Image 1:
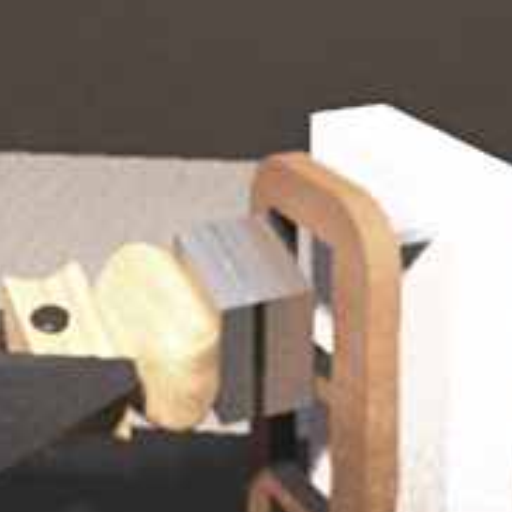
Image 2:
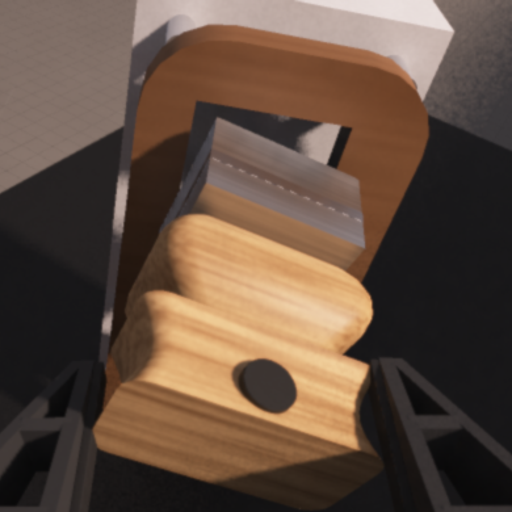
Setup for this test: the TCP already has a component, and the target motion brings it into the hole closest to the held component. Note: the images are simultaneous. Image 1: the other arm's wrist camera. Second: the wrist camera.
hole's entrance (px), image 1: (299, 291)
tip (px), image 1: (289, 306)
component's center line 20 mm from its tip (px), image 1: (186, 329)
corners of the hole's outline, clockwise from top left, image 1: (268, 204), (332, 248), (331, 384), (268, 330)
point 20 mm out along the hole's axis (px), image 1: (199, 309)
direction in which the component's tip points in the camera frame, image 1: [0.95, -0.17, 0.26]
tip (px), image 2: (254, 201)
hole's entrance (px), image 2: (256, 182)
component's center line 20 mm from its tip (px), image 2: (247, 282)
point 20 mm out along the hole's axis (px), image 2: (263, 255)
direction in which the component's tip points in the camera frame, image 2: [0.11, -0.75, 0.66]
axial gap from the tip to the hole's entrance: 2.1 mm
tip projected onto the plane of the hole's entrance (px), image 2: (253, 194)
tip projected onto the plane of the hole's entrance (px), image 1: (299, 305)
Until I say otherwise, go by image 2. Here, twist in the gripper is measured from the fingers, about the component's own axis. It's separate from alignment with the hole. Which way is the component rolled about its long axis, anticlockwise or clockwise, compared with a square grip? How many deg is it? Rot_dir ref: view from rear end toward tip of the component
25 degrees clockwise
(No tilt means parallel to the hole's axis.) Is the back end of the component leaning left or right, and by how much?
Left, 6°
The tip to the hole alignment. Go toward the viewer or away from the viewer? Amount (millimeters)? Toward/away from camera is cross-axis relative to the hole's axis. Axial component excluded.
2.5 mm toward
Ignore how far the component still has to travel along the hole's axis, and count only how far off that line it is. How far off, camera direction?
2.5 mm too far from the camera.
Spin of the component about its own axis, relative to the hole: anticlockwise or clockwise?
clockwise
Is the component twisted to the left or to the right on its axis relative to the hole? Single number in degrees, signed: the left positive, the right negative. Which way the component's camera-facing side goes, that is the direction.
-13
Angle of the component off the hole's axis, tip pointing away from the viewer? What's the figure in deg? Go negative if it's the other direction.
-3
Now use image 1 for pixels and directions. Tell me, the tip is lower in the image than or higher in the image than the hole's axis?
lower
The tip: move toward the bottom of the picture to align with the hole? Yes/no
no
